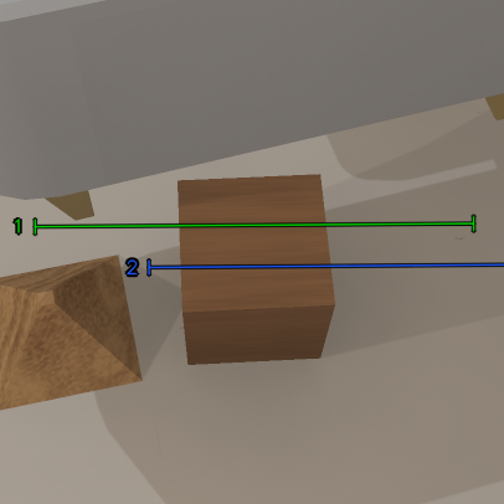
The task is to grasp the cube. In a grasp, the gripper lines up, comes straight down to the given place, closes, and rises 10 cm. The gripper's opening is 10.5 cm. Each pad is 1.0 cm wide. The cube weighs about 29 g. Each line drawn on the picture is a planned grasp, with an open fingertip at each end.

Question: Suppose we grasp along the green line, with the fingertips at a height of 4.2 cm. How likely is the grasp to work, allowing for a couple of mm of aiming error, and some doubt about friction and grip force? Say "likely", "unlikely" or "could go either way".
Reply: unlikely
